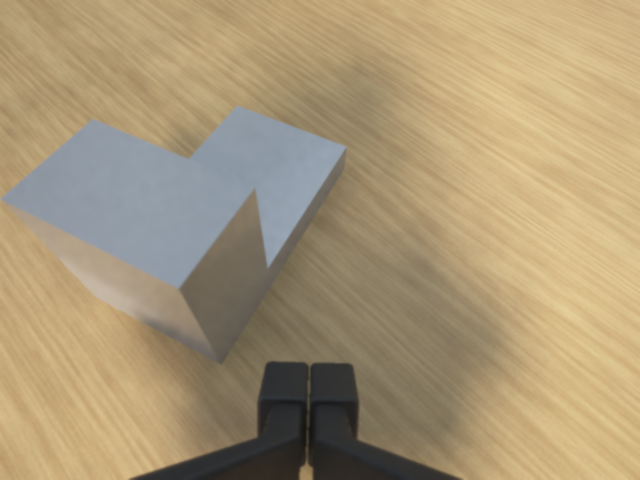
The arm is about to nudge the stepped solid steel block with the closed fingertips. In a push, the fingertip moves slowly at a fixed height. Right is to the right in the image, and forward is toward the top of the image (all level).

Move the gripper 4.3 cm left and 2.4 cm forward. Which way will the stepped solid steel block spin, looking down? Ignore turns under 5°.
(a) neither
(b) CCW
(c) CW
c

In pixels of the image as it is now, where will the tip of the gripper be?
(141, 296)

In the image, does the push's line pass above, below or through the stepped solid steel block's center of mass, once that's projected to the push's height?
Below it

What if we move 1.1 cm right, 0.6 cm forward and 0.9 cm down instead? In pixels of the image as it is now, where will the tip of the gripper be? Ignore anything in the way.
(353, 375)

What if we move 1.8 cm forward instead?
(309, 318)

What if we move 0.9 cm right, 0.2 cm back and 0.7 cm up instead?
(352, 396)
